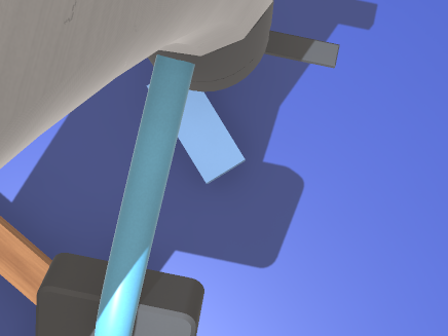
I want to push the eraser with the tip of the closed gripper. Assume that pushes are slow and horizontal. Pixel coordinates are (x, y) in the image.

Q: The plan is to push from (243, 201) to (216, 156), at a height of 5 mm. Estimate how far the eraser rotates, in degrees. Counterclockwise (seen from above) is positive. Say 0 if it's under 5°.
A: 0
